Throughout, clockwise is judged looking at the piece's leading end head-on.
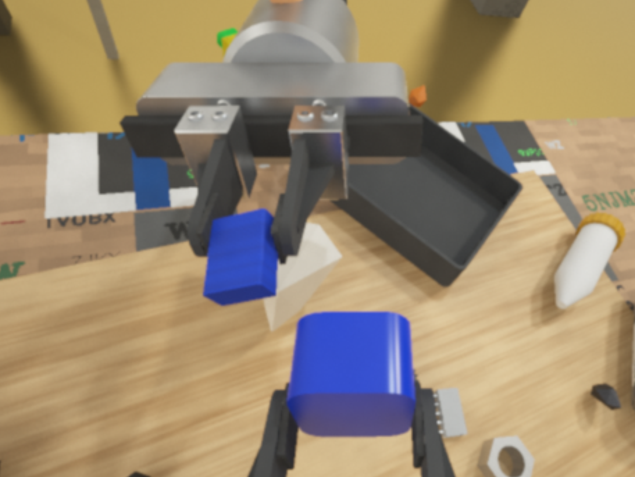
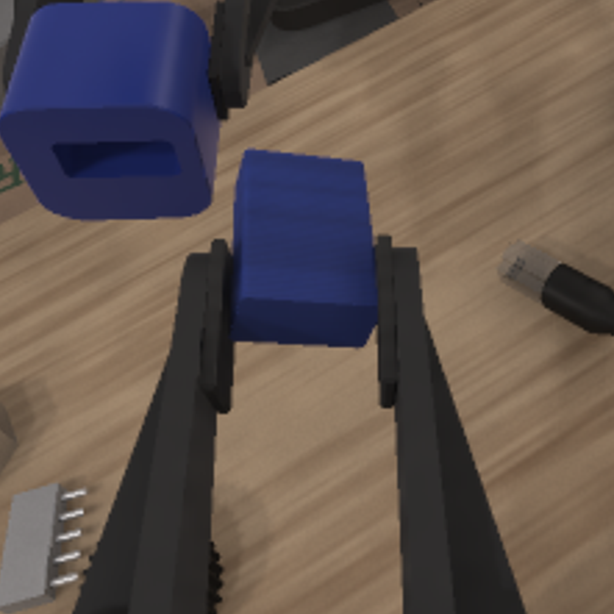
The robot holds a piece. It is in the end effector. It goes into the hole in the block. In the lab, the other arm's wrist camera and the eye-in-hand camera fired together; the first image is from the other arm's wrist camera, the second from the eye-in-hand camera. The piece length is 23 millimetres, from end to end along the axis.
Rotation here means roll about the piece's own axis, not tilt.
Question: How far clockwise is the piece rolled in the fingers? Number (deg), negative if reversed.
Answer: -16

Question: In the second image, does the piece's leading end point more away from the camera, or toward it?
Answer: Away
